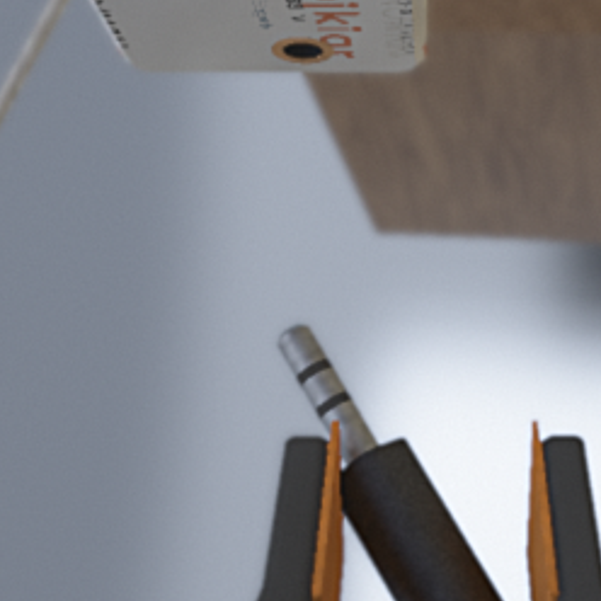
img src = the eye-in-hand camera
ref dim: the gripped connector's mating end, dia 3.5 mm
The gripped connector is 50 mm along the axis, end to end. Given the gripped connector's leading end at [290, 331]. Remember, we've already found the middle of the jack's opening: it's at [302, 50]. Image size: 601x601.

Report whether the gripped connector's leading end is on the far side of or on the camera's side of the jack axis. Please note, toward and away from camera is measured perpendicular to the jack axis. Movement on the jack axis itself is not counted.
Camera's side
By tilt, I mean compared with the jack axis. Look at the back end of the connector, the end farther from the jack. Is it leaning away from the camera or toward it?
Toward it
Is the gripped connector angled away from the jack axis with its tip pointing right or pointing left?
Left
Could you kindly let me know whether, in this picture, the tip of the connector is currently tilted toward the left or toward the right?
The tip is tilted toward the left.
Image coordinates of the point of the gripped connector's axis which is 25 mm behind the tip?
[431, 571]
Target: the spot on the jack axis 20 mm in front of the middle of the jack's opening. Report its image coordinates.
[295, 243]
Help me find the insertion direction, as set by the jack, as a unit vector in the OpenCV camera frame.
[-0.01, -0.95, 0.32]
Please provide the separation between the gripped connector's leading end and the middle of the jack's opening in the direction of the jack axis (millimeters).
29 mm
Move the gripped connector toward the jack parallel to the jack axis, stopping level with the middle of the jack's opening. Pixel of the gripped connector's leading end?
[301, 46]
